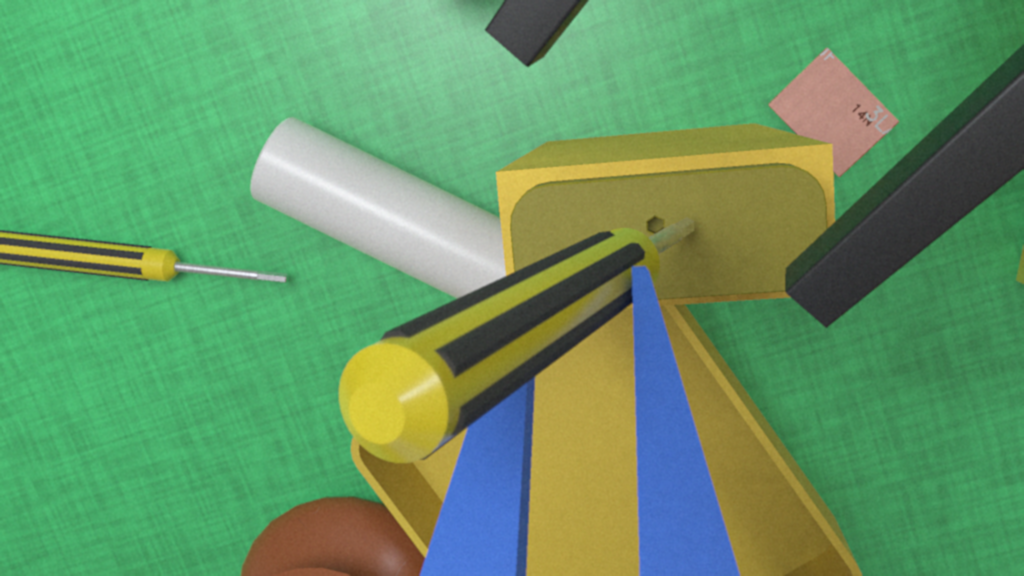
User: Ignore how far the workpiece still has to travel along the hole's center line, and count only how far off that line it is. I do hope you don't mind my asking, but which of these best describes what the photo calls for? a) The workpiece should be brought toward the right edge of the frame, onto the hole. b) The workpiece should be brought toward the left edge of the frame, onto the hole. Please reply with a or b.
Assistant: b

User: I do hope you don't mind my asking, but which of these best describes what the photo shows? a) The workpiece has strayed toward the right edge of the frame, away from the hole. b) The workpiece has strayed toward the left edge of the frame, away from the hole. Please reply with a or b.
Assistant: a

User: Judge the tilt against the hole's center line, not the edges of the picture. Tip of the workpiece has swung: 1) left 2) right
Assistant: 2
